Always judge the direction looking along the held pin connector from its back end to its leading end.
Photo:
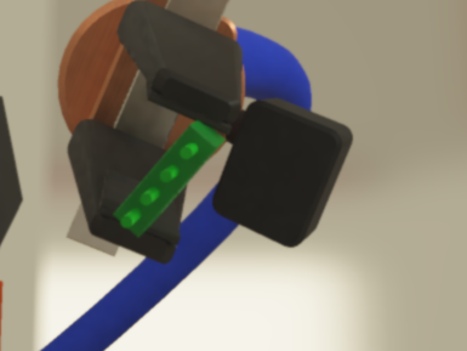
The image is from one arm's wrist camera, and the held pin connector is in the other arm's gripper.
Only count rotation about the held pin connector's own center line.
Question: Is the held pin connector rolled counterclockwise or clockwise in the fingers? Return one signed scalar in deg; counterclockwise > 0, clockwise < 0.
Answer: 16.2
